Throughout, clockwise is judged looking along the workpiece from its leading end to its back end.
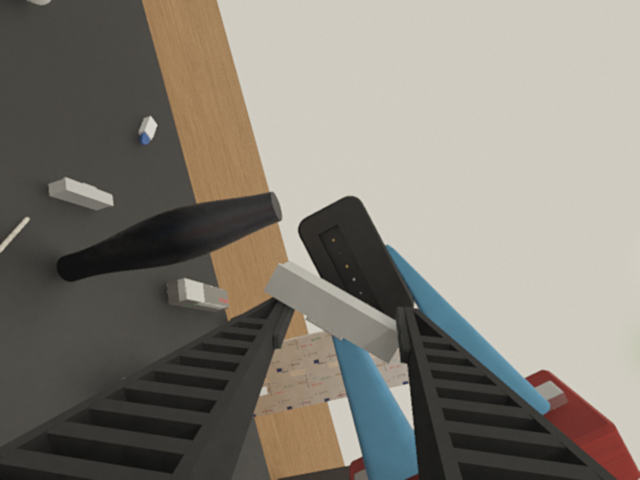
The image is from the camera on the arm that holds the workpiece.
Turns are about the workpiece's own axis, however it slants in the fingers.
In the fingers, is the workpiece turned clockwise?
no
